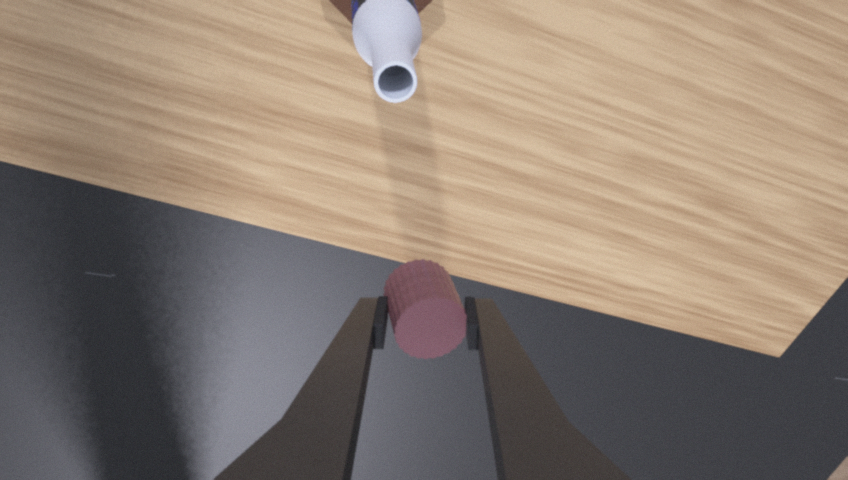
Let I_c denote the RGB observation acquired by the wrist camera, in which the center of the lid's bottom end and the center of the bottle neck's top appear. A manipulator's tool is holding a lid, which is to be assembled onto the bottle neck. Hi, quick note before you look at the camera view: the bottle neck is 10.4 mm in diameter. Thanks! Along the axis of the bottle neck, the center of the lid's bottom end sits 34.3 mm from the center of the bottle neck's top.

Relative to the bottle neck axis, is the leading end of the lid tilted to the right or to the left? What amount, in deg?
6 deg left
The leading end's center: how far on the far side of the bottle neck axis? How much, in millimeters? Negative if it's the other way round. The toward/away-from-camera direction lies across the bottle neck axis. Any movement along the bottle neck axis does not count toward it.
+36
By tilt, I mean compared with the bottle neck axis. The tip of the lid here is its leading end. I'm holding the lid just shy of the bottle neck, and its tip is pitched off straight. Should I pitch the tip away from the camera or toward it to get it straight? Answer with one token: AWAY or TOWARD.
TOWARD
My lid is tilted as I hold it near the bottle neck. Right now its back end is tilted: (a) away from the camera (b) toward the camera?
b
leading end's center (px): [417, 288]
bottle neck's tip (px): [395, 82]
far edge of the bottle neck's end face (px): [398, 102]
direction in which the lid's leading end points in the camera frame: [-0.20, -0.49, 0.85]
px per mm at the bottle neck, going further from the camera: 4.0
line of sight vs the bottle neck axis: 21 deg
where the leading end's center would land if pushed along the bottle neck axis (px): [406, 211]
